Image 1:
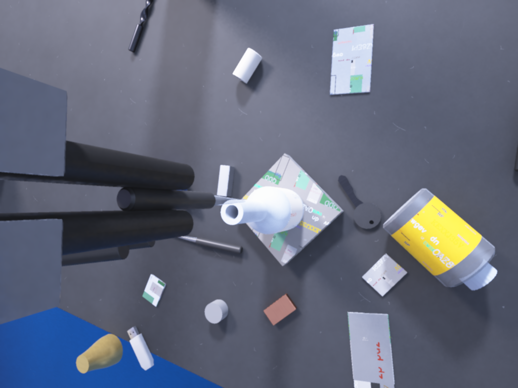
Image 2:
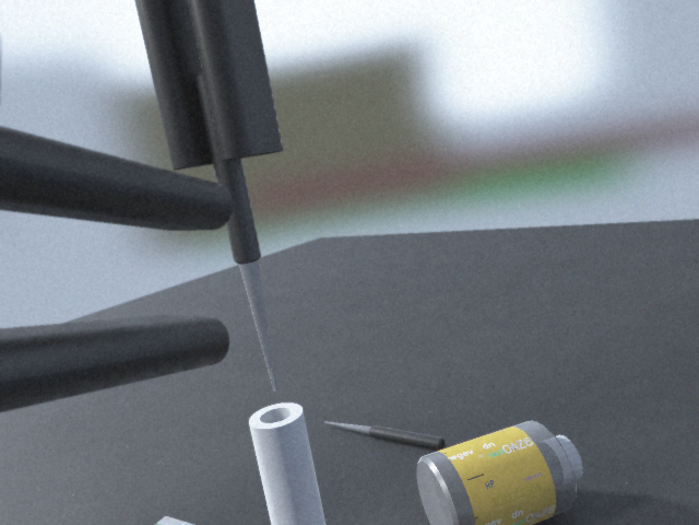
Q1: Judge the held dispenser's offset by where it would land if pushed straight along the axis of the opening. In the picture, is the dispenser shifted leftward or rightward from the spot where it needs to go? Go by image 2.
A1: It's shifted rightward.

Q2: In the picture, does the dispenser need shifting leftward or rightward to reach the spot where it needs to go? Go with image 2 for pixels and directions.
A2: It needs shifting leftward.

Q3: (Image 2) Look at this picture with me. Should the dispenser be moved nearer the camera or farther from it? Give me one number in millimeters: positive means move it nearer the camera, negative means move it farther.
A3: +13.0 mm

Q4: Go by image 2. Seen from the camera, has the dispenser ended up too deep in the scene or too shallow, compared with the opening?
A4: Too deep
